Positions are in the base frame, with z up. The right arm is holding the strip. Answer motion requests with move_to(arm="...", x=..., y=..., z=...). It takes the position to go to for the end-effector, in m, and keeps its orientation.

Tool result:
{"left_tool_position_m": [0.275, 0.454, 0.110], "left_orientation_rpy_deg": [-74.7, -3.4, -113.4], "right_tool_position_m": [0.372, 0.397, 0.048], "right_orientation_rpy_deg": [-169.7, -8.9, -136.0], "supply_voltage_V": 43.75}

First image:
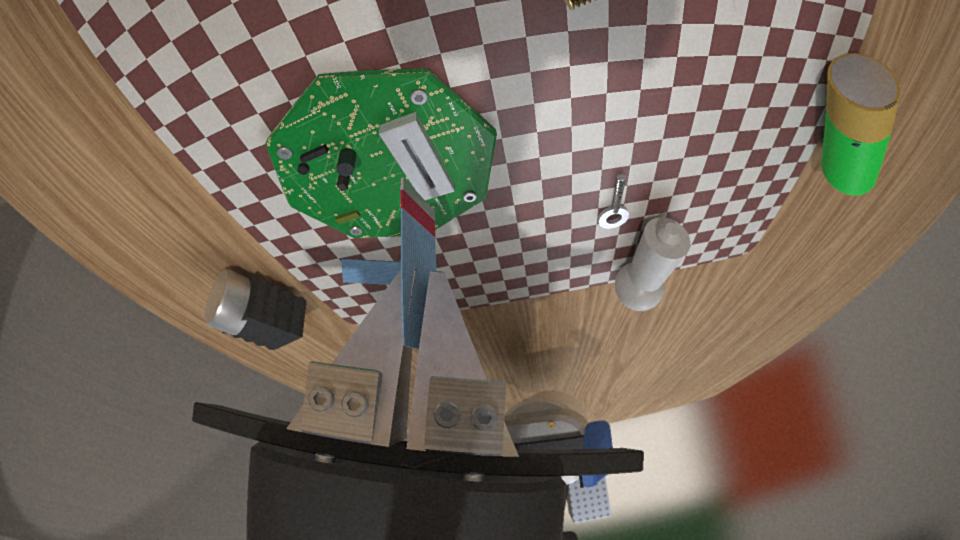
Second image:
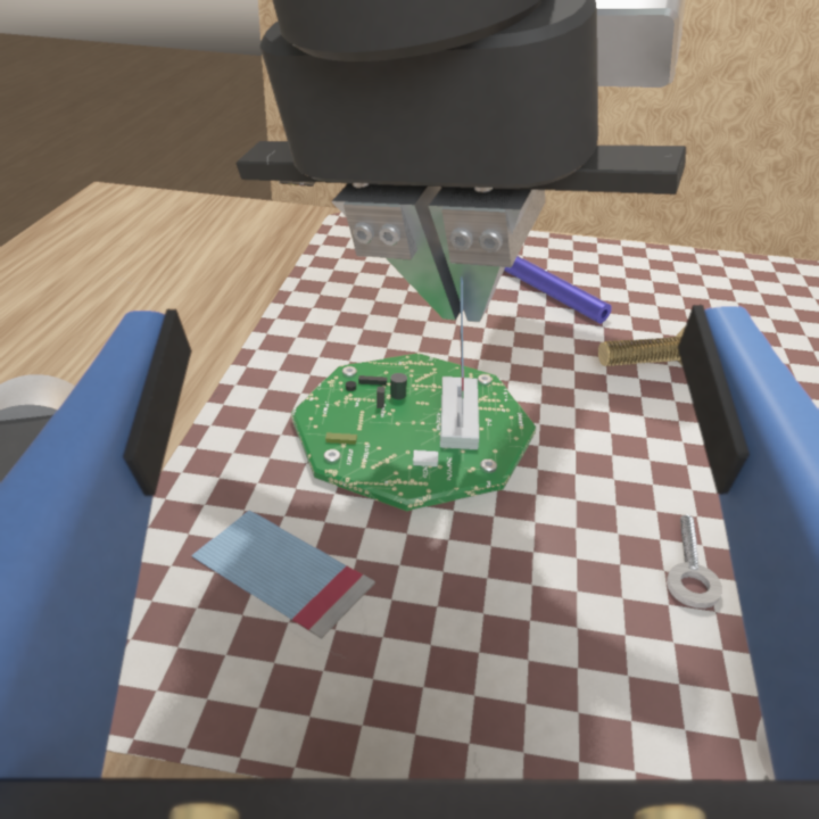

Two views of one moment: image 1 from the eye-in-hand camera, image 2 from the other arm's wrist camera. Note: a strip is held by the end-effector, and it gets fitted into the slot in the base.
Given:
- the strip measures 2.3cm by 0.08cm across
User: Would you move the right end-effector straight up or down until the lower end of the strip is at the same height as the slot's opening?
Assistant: move_to(arm="right", x=0.372, y=0.397, z=0.035)
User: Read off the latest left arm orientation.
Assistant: [-74.7, -3.4, -113.4]
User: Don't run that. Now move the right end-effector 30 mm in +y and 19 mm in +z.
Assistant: move_to(arm="right", x=0.372, y=0.427, z=0.067)
